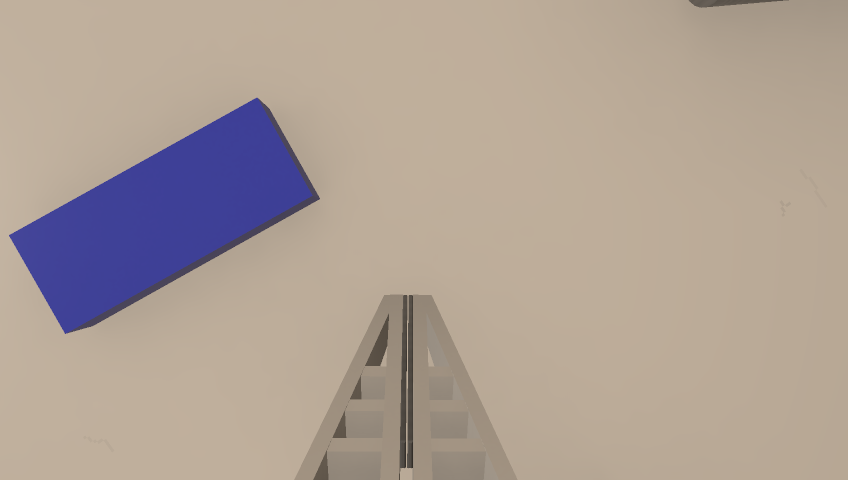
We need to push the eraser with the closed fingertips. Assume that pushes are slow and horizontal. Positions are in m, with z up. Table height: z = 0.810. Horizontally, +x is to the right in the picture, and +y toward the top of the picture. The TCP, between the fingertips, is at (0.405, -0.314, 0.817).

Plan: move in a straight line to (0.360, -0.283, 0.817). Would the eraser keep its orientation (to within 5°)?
No
